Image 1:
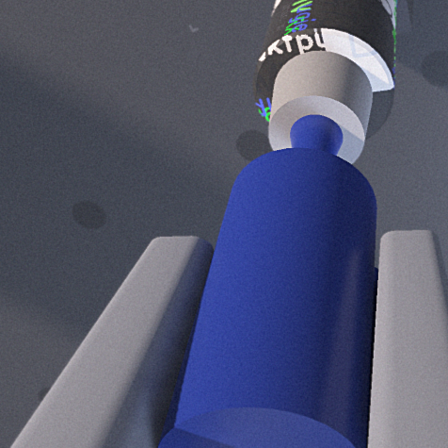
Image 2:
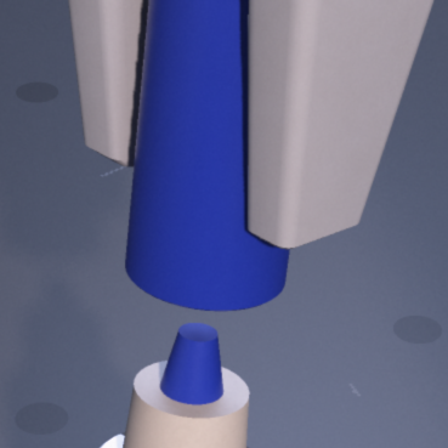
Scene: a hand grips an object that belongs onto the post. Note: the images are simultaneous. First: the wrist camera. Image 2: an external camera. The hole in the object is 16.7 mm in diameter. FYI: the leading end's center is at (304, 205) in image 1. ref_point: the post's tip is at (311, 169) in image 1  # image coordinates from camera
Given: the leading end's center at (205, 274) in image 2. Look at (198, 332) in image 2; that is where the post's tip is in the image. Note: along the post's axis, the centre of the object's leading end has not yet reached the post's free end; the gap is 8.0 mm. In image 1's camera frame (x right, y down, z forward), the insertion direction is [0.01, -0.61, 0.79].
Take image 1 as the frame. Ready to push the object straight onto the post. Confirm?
Yes. It's lined up and straight, so guide it straight on.
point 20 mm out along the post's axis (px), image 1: (295, 270)
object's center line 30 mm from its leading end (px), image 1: (273, 396)
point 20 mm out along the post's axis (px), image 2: (215, 182)
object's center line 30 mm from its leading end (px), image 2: (232, 36)
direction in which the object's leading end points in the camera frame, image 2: [-0.14, 0.85, 0.51]
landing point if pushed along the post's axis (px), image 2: (198, 332)
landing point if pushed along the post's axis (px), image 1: (310, 168)
